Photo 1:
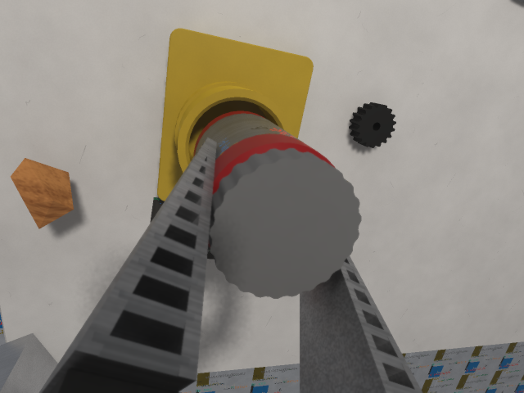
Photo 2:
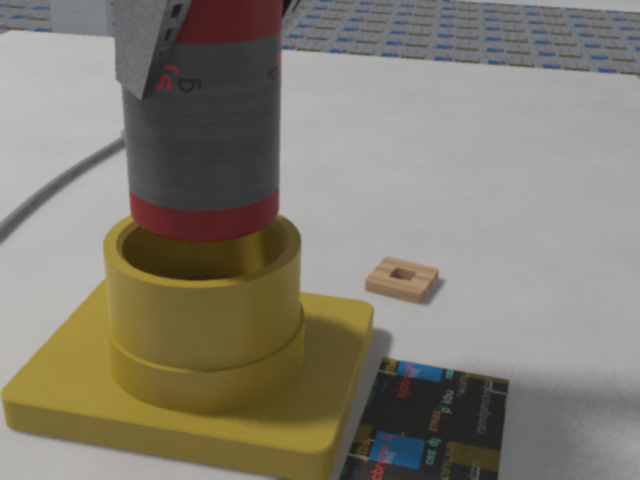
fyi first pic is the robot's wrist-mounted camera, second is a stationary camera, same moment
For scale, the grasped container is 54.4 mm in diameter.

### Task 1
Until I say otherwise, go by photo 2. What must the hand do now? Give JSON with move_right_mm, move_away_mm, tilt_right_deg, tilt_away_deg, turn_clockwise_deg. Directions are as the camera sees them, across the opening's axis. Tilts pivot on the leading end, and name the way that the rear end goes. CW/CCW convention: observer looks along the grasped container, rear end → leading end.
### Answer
{"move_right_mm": -1.1, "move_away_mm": 0.9, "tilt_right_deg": 0, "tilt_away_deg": 0, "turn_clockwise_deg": 0}

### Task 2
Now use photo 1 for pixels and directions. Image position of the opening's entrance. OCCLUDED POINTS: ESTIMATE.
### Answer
(237, 150)

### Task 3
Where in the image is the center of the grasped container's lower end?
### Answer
(239, 156)

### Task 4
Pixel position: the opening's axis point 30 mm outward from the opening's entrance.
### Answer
(246, 163)

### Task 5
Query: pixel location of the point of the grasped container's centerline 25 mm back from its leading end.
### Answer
(247, 169)

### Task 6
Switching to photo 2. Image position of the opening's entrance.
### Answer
(203, 238)

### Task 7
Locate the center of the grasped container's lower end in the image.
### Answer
(205, 211)

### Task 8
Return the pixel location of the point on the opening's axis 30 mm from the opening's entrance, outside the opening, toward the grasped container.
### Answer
(201, 164)

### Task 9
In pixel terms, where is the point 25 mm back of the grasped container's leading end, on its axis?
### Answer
(203, 148)

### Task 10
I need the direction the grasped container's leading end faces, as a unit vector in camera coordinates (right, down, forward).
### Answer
[-0.04, 0.90, 0.44]

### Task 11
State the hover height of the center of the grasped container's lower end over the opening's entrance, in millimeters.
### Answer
11.6

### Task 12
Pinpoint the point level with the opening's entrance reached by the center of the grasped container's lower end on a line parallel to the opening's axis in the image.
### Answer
(206, 239)

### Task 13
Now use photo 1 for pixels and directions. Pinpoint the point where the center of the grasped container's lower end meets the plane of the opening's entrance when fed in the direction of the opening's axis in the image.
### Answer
(236, 152)
